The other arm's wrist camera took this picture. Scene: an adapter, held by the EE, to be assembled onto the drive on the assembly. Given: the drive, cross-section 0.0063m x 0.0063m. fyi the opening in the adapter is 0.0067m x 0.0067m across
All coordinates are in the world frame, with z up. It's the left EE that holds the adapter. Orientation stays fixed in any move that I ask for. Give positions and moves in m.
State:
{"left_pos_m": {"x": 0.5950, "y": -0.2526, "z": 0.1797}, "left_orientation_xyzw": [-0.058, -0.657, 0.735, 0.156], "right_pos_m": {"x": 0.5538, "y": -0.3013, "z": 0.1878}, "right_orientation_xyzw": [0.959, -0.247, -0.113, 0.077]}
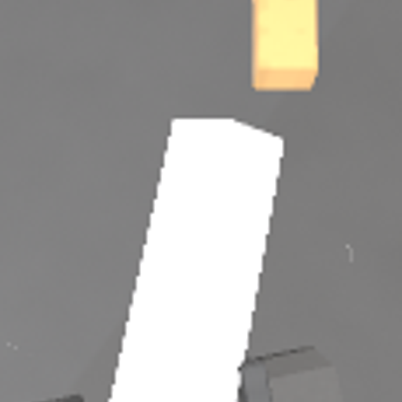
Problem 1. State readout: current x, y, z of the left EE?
{"x": 0.5950, "y": -0.2526, "z": 0.1797}
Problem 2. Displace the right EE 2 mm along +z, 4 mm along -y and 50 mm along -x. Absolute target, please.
{"x": 0.5038, "y": -0.3053, "z": 0.1898}
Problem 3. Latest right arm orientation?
[0.959, -0.247, -0.113, 0.077]
